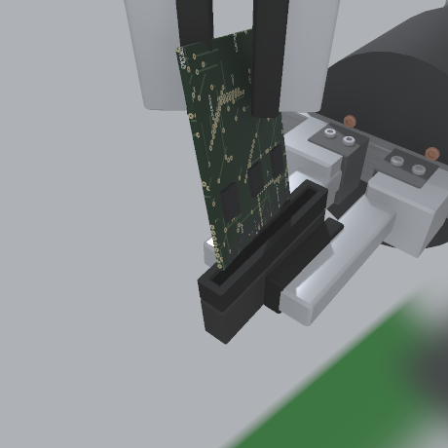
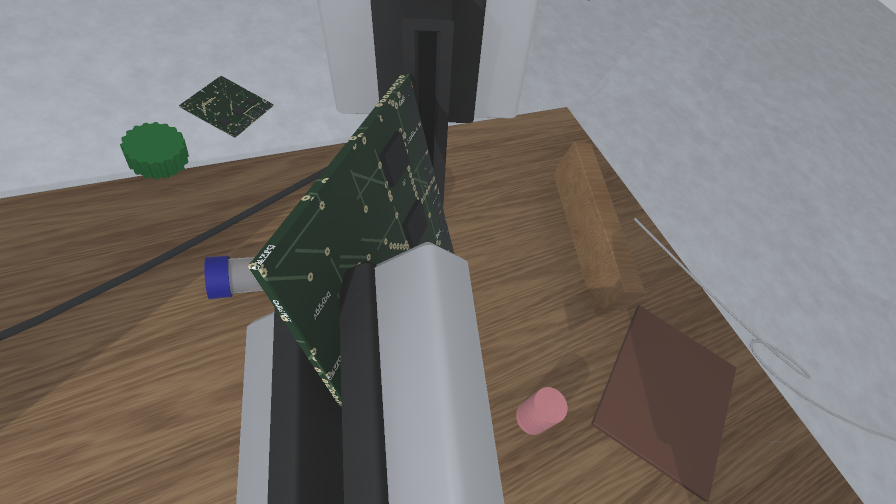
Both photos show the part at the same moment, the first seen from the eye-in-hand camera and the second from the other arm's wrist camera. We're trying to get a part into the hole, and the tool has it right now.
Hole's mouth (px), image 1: [268, 230]
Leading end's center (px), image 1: [259, 228]
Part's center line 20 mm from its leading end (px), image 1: [248, 152]
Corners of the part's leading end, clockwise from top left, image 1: [285, 196], [290, 196], [225, 270], [218, 269]
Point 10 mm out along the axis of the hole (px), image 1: [268, 203]
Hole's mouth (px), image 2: [426, 134]
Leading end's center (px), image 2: [431, 177]
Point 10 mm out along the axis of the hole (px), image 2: [426, 174]
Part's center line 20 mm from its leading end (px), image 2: [394, 246]
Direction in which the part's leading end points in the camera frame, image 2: [0.29, -0.69, 0.67]
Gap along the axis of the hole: 6.2 mm
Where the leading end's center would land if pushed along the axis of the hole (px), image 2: [432, 153]
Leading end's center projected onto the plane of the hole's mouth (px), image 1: [259, 244]
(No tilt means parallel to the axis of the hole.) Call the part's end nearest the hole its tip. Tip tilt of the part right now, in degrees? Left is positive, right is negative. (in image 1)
-7.5°
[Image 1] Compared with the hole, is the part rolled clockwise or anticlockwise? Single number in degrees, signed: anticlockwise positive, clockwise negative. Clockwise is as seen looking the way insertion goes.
15.8
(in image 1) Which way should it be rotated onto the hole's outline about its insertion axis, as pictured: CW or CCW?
CW
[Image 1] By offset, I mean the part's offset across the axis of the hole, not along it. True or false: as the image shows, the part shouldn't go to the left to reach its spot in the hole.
True
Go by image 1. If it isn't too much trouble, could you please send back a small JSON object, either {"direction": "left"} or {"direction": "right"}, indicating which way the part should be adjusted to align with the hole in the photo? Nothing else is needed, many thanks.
{"direction": "right"}
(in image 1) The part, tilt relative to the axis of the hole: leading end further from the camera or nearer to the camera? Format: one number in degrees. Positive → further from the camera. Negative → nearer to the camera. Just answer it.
-20.6
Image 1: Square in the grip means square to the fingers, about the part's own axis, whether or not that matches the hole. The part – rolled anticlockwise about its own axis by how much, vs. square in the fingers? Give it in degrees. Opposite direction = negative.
-25.7
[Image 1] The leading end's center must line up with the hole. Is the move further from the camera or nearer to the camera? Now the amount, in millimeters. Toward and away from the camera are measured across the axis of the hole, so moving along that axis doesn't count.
5.1 mm further
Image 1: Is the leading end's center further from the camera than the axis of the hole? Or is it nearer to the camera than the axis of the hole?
Nearer
